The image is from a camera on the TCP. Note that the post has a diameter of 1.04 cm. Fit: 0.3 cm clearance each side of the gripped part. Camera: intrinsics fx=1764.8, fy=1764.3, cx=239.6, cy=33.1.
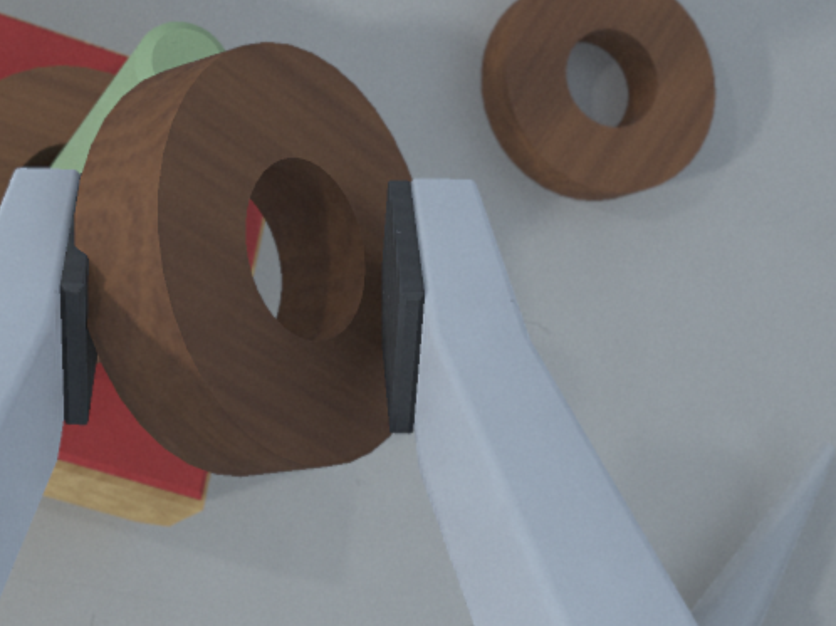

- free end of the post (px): (187, 63)
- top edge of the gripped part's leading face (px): (227, 76)
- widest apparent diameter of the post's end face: 75 px
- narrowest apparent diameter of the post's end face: 66 px
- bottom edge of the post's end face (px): (187, 98)
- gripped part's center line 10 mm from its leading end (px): (306, 248)
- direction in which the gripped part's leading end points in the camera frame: [-0.74, 0.24, 0.63]
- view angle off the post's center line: 28 deg
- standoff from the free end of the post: 10.4 mm
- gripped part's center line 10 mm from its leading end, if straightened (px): (258, 236)
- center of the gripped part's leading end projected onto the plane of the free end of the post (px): (189, 295)
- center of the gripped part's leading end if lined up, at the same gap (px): (218, 24)
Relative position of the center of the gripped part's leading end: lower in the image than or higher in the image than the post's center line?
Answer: lower
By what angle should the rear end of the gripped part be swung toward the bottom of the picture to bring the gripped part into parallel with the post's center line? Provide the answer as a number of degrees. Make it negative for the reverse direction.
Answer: -1
